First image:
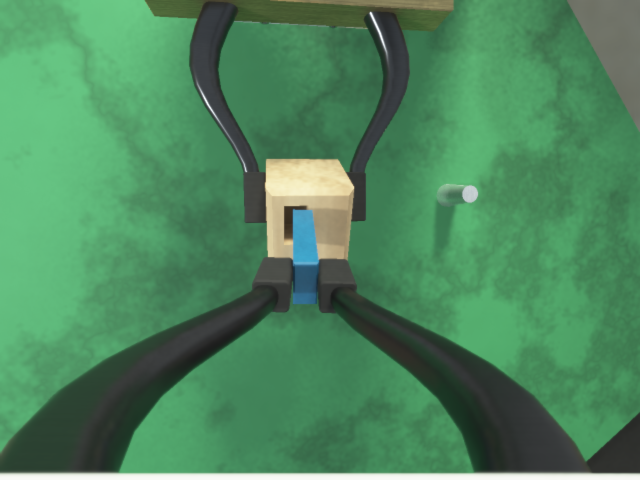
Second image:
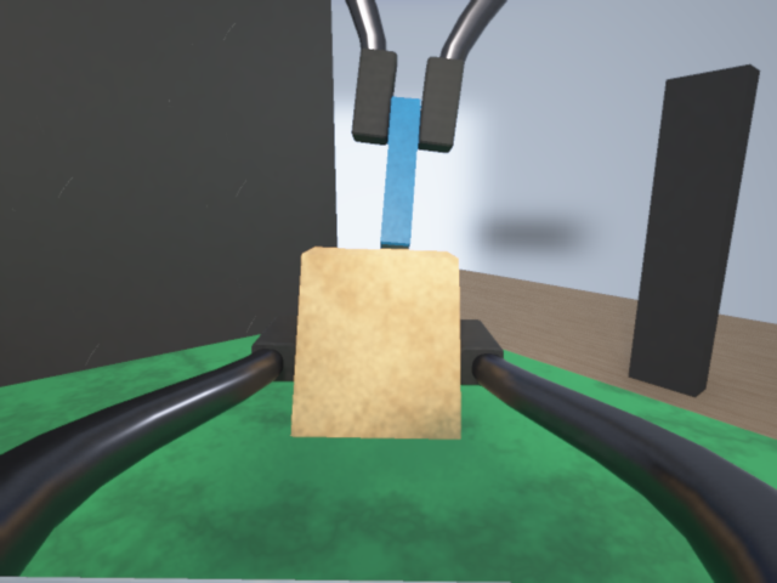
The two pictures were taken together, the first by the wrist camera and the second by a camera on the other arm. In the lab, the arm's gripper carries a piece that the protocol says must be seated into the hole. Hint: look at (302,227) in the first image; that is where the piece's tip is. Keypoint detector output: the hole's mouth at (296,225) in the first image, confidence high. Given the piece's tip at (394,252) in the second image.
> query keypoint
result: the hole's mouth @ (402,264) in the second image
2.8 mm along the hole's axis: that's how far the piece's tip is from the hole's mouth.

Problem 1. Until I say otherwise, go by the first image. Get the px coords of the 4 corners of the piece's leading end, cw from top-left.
(294,210), (310,210), (309,243), (294,243)
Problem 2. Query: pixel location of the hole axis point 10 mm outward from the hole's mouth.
(297,237)
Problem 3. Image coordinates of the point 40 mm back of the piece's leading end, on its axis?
(305,284)
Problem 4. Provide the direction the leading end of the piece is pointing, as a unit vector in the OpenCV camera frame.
[-0.07, -0.47, 0.88]
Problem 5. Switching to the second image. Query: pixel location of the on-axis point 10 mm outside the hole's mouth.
(403,227)
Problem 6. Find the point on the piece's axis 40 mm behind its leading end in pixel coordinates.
(404,114)
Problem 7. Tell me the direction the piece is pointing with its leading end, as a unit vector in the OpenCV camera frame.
[-0.08, 0.98, -0.18]
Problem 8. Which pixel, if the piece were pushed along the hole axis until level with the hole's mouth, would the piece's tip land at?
(393,263)
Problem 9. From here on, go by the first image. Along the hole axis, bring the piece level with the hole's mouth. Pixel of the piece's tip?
(301,224)
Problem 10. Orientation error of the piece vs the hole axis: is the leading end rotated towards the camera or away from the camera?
away
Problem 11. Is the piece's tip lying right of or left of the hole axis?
right
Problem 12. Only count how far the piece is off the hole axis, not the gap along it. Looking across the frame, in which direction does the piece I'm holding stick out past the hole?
To the right.
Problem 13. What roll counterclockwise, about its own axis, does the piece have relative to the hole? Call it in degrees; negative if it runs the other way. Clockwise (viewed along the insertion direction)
0
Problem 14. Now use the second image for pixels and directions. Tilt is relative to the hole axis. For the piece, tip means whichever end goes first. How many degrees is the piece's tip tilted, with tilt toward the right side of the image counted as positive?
-3°
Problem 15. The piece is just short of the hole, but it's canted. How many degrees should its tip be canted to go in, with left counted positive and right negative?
-3°
